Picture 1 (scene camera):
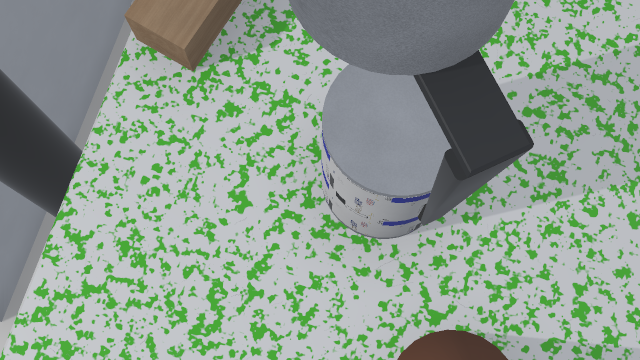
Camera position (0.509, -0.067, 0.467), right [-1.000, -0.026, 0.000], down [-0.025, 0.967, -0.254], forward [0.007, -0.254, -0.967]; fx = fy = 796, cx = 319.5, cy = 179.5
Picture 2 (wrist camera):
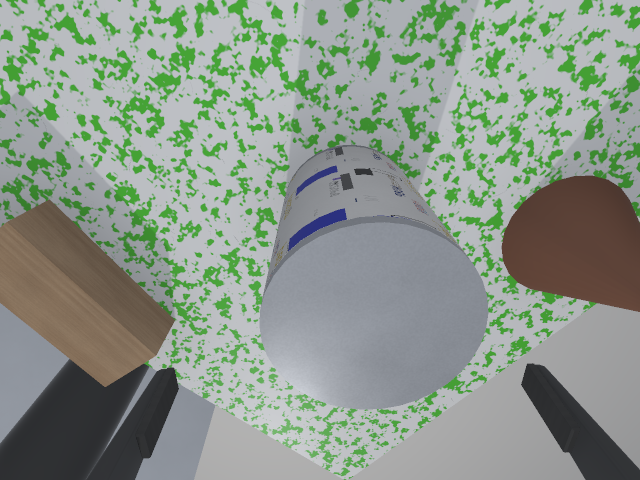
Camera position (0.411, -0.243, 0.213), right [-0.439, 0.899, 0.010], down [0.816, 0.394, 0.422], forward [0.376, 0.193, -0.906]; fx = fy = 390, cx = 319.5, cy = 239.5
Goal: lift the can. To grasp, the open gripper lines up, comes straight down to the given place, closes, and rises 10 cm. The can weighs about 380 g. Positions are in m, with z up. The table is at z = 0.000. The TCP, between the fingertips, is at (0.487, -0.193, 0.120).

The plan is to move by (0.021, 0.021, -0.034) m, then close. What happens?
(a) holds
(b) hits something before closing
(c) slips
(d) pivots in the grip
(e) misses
c
